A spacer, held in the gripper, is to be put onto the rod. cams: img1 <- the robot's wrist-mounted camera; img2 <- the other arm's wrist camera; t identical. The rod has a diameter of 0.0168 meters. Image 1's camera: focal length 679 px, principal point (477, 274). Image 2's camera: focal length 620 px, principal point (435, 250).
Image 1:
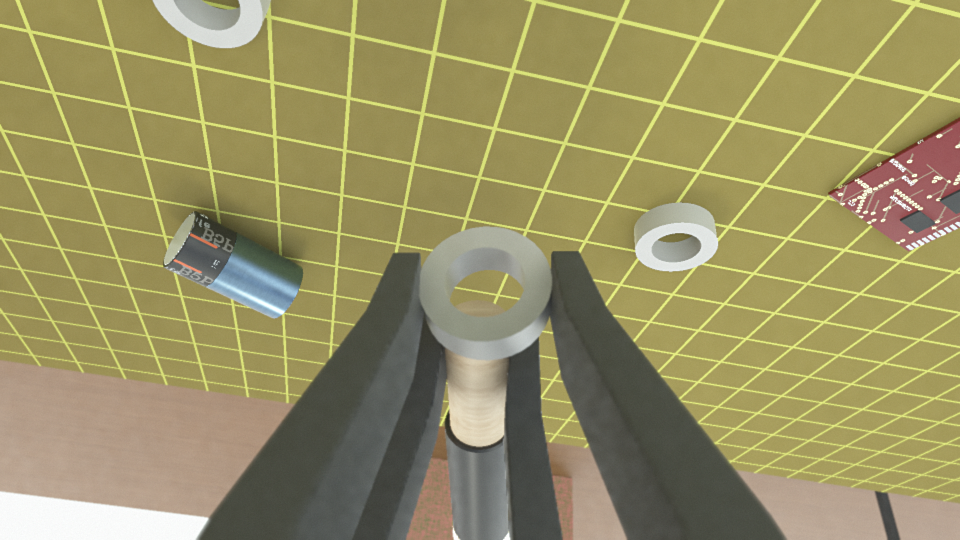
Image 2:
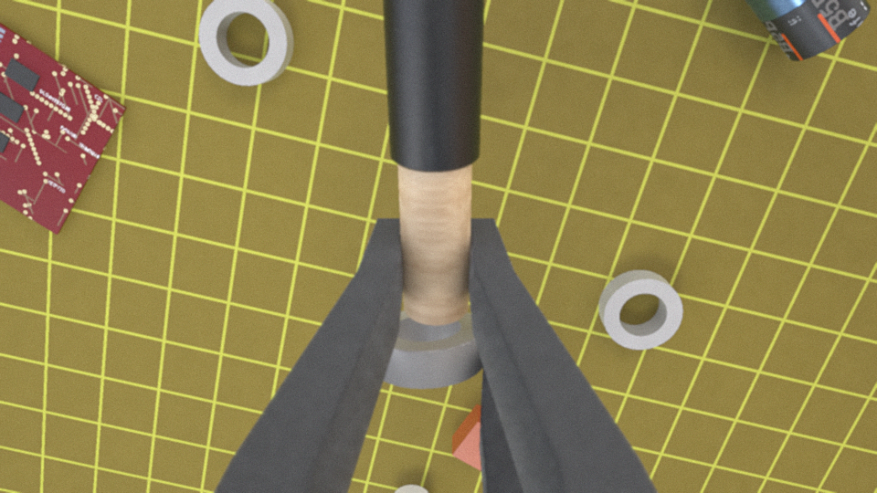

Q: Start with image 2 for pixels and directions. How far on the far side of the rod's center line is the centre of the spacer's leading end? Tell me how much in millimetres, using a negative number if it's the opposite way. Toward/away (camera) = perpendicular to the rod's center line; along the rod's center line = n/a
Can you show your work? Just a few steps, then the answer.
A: Image 2: leading end at (426, 327), rod at (436, 305)
Image 1: leading end at (487, 302), rod at (477, 324)
Let g be the gap along the axis, d the offset away from image 2's camera, and s the offset to the right in image 2
s ≈ -2.6 mm
In image 2 it looks 5.8 mm out along the axis: 0.81 g - 0.58 d - 0.01 s = 5.8
In image 1 it looks 5.2 mm out along the axis: 0.67 g + 0.73 d + 0.1 s = 5.2
Solving: g = 7.5 mm, d = 0.6 mm
Final answer: +0.6

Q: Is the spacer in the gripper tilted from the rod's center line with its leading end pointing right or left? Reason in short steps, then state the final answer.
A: Leading end at (426, 327)
10 mm back along its center line: (428, 361)
If it were straight, that would be at (426, 356)
The difference has a component of 1.4 px right
At about 3.66 px/mm, that's 1.4 / 3.66 = 0.4 mm
Its tail end leans asin(0.4 / 10) = 2° that way, so its leading end points left
Final answer: left

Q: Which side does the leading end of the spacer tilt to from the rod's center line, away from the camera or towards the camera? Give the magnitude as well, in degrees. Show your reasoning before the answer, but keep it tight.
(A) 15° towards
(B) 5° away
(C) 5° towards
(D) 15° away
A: Leading end at (426, 327)
10 mm back along its center line: (428, 361)
If it were straight, that would be at (426, 356)
The difference has a component of 6.3 px towards the camera
At about 2.41 px/mm, that's 6.3 / 2.41 = 2.6 mm
Its tail end leans asin(2.6 / 10) = 15° that way, so its leading end points away from the camera
Final answer: D
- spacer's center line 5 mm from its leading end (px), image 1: (486, 292)
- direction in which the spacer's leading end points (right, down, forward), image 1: [0.09, 0.52, 0.85]
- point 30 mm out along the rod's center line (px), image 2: (436, 391)
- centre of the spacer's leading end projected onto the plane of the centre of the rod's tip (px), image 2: (426, 304)
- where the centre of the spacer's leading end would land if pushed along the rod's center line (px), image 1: (487, 323)

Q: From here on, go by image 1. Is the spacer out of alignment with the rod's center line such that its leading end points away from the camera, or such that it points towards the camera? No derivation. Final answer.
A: away

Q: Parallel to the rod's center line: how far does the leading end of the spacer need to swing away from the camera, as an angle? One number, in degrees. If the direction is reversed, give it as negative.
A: -15

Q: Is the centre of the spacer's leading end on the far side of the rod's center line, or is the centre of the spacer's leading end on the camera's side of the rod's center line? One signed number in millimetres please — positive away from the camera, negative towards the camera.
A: +0.2
